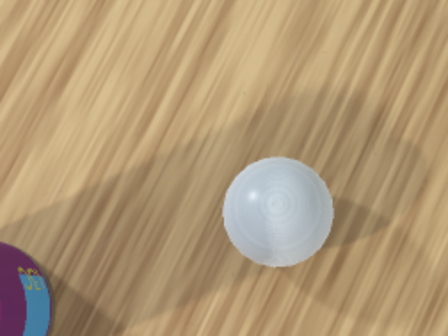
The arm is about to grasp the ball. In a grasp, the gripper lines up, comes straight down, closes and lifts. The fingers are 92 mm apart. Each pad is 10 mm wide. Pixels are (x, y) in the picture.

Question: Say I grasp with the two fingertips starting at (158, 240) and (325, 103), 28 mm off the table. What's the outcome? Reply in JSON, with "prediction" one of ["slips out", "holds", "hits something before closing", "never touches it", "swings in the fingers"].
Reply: {"prediction": "slips out"}
